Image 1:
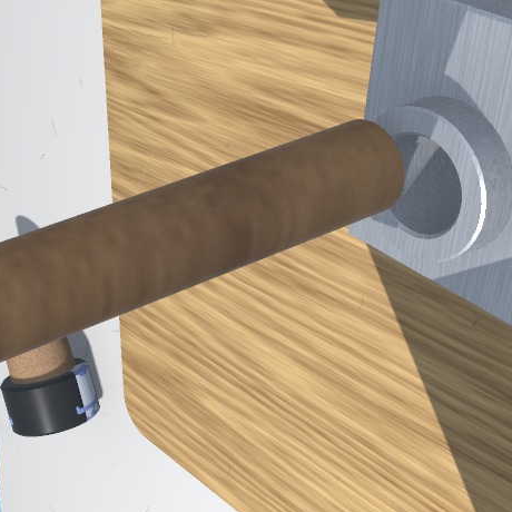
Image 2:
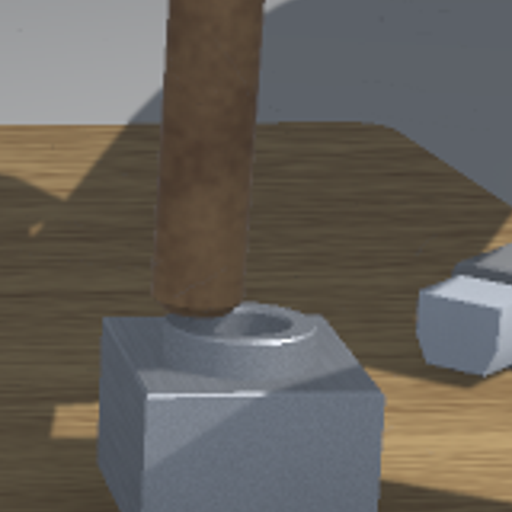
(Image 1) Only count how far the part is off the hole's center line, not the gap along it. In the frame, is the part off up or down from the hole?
up

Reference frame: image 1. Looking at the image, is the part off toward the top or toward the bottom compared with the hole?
It's off toward the top of the image.

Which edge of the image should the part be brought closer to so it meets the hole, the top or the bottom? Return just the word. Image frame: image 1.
bottom

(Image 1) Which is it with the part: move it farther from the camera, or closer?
Move it closer to the camera, 4.5 mm.

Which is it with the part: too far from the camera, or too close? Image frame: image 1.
Too far from the camera, 4.5 mm.

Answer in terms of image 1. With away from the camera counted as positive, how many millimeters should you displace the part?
-4.5 mm
